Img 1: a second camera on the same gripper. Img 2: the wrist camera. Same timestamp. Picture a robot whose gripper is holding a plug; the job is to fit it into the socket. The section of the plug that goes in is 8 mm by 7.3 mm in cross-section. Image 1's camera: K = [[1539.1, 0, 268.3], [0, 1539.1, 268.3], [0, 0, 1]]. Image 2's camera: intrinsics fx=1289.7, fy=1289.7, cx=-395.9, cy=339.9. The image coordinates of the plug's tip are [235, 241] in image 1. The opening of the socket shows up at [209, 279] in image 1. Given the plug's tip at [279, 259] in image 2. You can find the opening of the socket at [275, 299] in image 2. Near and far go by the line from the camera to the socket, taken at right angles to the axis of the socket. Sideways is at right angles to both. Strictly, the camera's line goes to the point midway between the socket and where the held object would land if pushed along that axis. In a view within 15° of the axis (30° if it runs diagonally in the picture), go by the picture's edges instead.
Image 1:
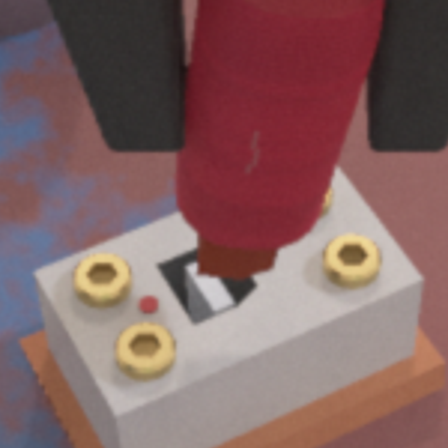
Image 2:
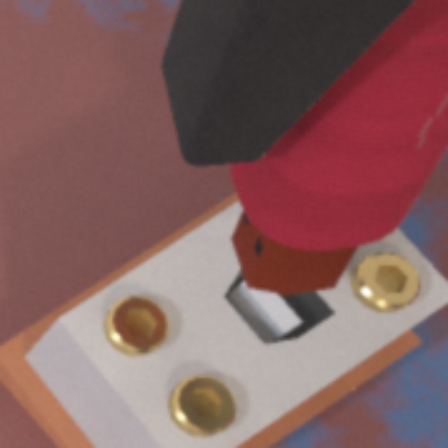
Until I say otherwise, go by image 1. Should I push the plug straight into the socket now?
Not yet. Swing the plug's rear end 6° left and 12° to the far side, pivoting on its tip. Turn it 29° counterclockwise, as seen from its rear end. Shift the plug 2.7 mm left and 1.6 mm to the far side. Then guide it straight in.
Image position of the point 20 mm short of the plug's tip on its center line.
[259, 136]
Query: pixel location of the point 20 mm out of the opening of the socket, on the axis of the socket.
[202, 145]
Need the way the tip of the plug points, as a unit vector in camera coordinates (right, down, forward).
[-0.12, 0.43, 0.90]
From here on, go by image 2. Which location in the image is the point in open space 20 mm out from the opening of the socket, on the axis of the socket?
[377, 222]
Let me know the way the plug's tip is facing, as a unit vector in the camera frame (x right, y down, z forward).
[0.19, 0.48, 0.86]
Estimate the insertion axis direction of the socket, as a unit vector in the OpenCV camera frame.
[0.06, 0.30, 0.95]
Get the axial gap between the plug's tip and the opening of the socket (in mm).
8.0
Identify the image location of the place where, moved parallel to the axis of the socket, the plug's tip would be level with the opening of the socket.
[243, 288]
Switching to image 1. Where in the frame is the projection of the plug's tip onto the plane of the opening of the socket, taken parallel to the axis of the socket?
[236, 291]
